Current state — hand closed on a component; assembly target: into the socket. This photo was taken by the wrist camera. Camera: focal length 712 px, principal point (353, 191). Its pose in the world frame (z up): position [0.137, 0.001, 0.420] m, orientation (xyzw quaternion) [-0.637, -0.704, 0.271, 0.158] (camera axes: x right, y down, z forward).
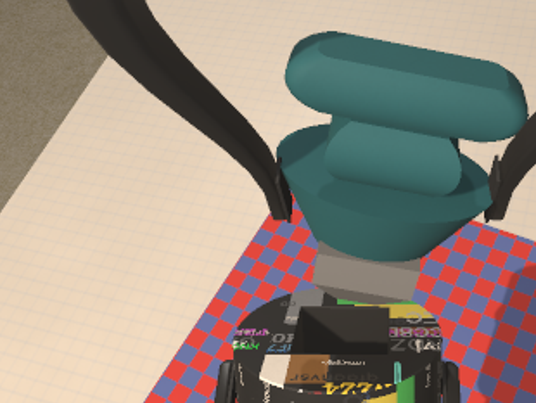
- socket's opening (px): (342, 328)
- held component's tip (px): (357, 287)
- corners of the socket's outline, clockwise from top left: (301, 306), (388, 307), (388, 353), (290, 353)
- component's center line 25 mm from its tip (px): (372, 224)
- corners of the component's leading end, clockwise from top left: (339, 270), (377, 277), (375, 305), (336, 298)
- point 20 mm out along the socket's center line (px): (340, 267)
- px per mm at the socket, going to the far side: 1.7
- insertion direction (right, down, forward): [0.02, 0.95, 0.32]
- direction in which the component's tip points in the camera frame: [-0.17, 0.78, 0.60]
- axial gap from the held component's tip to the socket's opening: 12.8 mm
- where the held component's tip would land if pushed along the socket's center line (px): (357, 326)
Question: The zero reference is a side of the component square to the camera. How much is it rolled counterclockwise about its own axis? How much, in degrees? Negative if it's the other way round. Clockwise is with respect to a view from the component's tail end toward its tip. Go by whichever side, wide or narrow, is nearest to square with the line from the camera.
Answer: 6.3
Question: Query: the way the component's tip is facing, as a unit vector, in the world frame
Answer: [0.31, -0.25, -0.92]
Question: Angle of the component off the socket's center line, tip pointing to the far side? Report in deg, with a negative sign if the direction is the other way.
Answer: 19.3
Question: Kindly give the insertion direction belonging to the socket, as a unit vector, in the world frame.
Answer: [0.58, 0.00, -0.81]
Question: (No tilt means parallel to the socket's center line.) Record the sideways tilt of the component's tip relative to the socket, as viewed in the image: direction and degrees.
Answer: Left, 10.6°
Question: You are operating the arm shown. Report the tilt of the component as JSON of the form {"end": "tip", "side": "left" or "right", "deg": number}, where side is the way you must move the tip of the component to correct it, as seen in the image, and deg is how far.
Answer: {"end": "tip", "side": "right", "deg": 10.6}
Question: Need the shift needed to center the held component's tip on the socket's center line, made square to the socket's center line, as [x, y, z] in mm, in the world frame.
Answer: [1.9, -4.2, 1.4]
